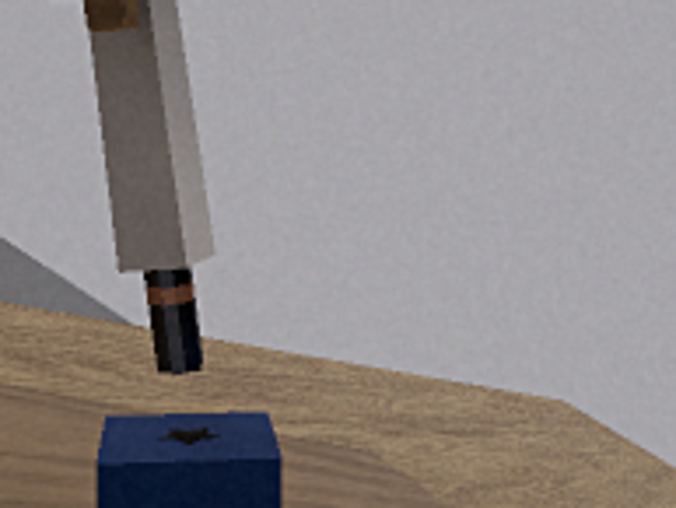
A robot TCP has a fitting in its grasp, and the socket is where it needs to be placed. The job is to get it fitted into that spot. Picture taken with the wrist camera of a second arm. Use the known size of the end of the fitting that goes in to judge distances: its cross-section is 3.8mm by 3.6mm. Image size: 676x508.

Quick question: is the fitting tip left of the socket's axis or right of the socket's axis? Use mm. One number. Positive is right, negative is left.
0
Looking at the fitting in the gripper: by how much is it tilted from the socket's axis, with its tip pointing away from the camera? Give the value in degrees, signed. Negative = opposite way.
1
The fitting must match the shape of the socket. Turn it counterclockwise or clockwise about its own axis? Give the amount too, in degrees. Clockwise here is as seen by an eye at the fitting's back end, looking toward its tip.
Unclear from this view: somewhere between 8° counterclockwise and 42° counterclockwise. A closer look or another angle would help.
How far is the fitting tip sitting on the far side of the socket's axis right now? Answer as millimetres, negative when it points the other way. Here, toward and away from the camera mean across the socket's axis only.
7
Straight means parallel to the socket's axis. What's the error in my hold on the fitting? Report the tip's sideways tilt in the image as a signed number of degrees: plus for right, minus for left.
7°
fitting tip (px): (182, 370)
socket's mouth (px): (188, 435)
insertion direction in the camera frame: [-0.02, 0.99, 0.15]
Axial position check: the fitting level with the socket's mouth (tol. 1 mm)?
no
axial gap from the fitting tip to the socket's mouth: 4 mm
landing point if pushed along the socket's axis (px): (183, 413)
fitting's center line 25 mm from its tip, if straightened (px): (180, 48)
